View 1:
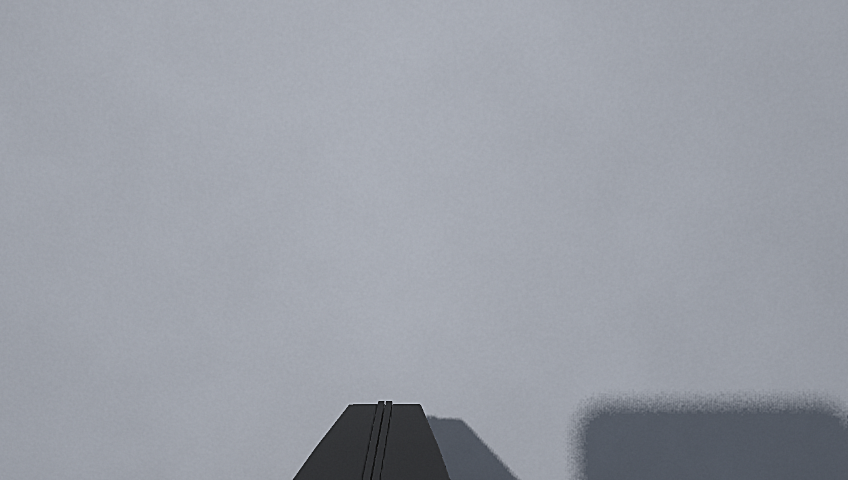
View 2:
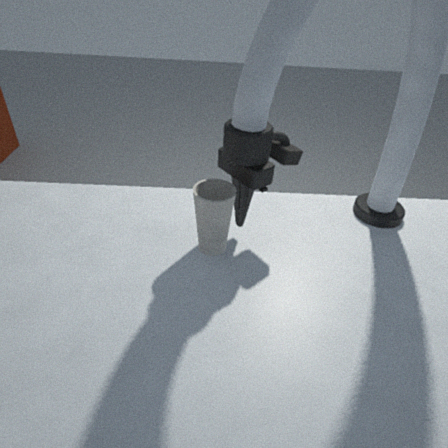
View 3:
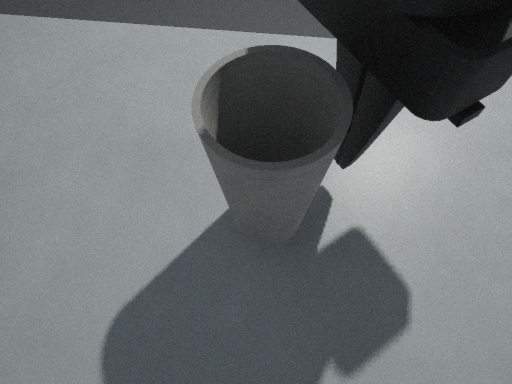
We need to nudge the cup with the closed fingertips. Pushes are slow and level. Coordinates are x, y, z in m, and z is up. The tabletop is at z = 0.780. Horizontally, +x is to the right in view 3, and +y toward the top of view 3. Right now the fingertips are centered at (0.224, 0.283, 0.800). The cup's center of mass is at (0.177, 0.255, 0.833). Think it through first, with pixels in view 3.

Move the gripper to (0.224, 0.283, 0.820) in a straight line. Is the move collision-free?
Path of the gripper's tip: (340, 161) to (347, 142)
Height above the table: 0.020 m to 0.040 m
Nothing is in the way.
Answer: Yes.
